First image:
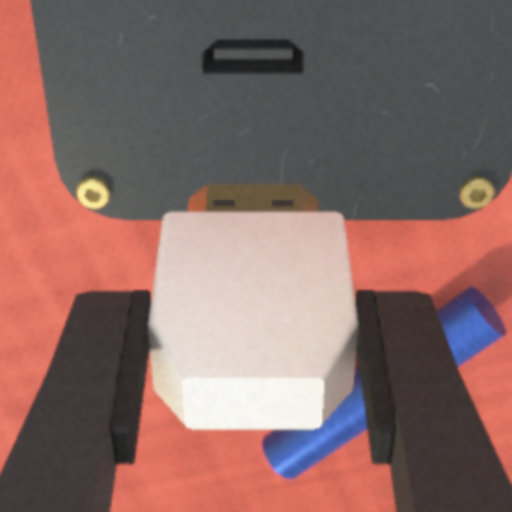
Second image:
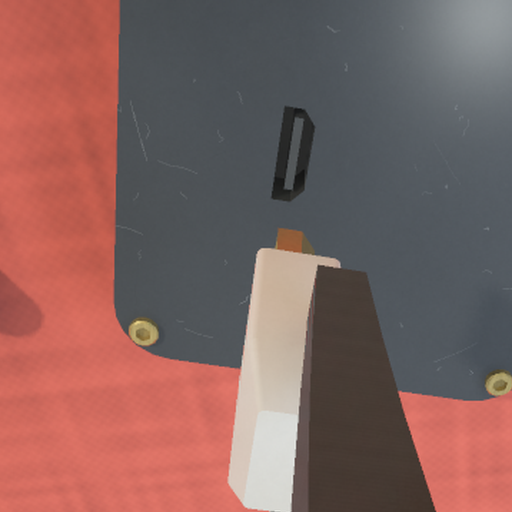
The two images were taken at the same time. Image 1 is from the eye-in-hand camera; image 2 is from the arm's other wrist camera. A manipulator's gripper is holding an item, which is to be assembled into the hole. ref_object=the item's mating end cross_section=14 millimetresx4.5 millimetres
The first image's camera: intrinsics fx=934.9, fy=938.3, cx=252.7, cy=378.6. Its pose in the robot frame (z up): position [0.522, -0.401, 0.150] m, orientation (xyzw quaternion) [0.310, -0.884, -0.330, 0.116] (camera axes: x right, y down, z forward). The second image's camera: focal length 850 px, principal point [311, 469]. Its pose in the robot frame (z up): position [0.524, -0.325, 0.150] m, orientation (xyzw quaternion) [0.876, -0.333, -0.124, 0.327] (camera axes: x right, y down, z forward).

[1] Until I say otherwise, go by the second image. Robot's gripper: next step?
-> It's lined up and straight, so slide it straight in.
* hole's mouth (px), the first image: [253, 56]
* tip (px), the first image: [253, 201]
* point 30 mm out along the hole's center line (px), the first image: [253, 158]
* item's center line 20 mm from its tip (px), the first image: [253, 311]
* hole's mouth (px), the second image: [293, 156]
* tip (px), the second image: [288, 284]
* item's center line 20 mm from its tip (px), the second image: [284, 382]
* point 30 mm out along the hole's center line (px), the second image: [289, 245]
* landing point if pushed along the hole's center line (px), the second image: [294, 156]
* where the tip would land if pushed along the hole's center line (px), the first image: [253, 56]

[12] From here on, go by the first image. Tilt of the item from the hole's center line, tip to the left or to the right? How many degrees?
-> 0.0°
